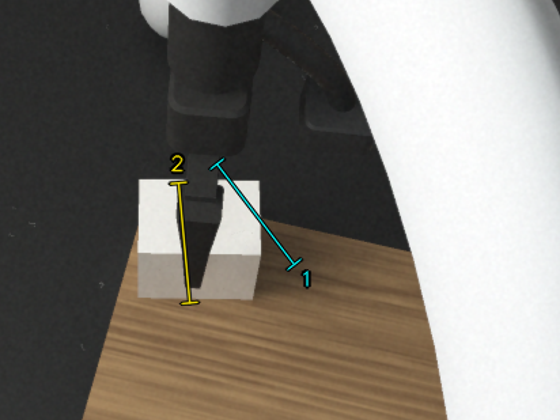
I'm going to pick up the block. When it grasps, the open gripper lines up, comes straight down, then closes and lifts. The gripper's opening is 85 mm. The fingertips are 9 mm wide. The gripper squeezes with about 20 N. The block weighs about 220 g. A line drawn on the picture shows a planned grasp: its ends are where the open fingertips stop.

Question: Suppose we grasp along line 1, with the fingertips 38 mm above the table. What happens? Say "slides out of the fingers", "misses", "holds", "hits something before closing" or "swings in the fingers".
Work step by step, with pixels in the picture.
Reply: Open fingertips: [217, 164] and [294, 264]
Way in: clear.
The fingers overlap it by 27 mm from their tips.
They meet a corner or a slope.
That's too steep for friction to hold.
Answer: slides out of the fingers
